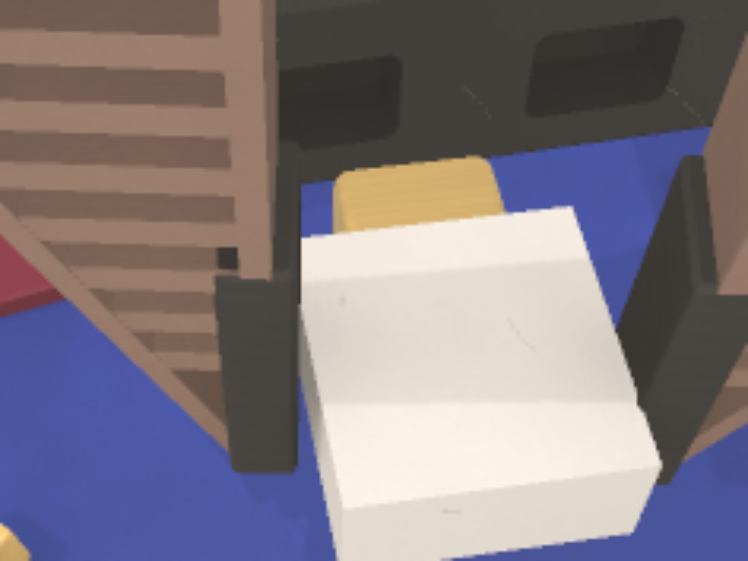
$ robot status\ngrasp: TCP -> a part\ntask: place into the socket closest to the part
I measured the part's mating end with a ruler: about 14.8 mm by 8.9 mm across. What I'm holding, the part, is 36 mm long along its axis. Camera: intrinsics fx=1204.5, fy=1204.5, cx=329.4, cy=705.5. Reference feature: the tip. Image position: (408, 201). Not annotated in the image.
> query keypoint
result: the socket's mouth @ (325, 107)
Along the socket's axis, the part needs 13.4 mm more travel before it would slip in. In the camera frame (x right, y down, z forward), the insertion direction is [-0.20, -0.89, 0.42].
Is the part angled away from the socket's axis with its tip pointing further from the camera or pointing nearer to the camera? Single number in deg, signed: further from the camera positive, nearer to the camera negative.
0

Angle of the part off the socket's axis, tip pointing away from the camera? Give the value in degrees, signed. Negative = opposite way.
0

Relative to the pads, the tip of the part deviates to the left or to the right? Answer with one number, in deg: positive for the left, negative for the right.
+11

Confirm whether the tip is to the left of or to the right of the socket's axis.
Right

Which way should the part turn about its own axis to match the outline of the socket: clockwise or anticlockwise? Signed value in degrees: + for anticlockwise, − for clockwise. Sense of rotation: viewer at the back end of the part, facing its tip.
+1

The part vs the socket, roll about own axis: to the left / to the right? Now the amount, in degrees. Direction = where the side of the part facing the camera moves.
1° right

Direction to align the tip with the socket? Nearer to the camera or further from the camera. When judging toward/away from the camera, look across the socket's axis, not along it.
Nearer

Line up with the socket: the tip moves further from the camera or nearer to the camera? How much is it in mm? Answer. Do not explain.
1.8 mm nearer

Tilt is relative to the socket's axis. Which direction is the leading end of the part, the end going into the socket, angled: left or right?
right

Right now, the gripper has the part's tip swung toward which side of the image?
Right
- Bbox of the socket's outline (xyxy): [245, 53, 403, 157]
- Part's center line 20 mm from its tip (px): (453, 366)
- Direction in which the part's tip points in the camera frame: [-0.17, -0.90, 0.41]
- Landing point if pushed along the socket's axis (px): (378, 104)
